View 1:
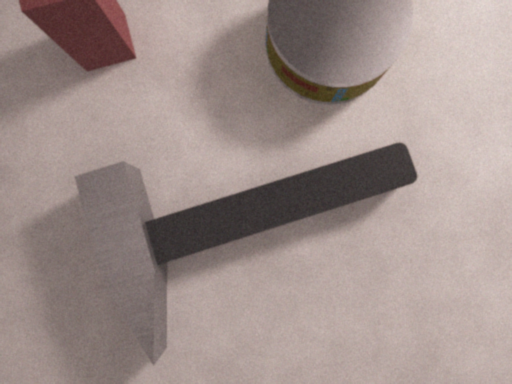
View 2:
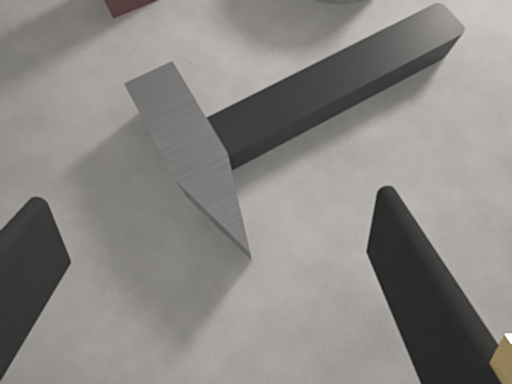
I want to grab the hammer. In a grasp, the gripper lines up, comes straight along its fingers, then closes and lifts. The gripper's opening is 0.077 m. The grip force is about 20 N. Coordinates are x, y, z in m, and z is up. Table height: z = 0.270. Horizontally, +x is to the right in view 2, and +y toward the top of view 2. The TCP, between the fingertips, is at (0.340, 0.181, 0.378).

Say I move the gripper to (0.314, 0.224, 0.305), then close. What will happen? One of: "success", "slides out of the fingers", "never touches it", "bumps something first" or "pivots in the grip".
slides out of the fingers

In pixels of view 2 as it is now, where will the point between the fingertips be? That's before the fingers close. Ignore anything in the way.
(180, 172)

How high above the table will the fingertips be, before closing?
0.035 m

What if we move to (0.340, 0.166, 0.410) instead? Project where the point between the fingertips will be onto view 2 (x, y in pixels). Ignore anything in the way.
(187, 282)

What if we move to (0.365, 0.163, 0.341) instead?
(301, 306)

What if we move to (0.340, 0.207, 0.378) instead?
(219, 133)

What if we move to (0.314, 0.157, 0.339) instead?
(148, 325)

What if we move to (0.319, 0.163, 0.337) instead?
(165, 305)

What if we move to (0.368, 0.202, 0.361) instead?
(313, 171)

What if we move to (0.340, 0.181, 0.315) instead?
(233, 260)
